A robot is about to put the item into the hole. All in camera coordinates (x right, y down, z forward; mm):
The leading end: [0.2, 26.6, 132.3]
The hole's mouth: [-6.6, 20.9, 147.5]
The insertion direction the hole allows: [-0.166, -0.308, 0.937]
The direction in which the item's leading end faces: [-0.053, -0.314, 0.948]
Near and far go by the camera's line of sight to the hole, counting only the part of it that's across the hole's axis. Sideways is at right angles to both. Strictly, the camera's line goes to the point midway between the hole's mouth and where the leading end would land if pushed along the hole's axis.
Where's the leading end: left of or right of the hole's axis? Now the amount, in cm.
Right, 0.4 cm
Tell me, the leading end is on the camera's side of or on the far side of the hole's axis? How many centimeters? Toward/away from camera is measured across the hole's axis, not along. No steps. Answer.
Far side, 0.2 cm
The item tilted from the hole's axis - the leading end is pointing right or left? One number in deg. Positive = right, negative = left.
6
